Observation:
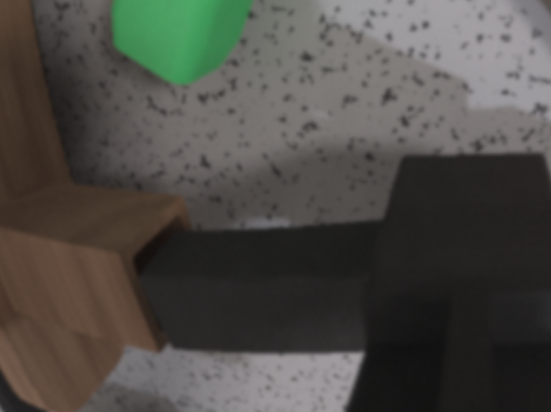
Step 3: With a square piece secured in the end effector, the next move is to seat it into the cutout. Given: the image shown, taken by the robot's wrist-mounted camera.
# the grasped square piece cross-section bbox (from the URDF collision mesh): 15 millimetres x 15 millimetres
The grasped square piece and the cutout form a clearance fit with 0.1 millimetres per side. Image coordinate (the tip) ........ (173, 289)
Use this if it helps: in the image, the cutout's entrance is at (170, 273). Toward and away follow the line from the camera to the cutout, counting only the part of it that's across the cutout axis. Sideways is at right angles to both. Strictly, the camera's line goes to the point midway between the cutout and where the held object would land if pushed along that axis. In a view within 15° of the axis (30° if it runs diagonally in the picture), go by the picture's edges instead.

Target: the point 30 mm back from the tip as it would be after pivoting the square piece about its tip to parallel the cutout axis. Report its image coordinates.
(343, 309)
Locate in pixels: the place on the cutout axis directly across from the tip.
(176, 274)
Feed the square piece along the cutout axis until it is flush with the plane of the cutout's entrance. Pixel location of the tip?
(167, 288)
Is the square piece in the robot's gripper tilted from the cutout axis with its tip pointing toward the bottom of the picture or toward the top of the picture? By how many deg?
Down, 6.5°
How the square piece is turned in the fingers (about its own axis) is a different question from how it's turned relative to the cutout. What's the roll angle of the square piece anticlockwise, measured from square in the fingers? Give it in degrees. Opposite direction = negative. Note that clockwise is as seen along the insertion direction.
-0.1
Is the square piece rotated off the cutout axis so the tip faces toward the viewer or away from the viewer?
Toward
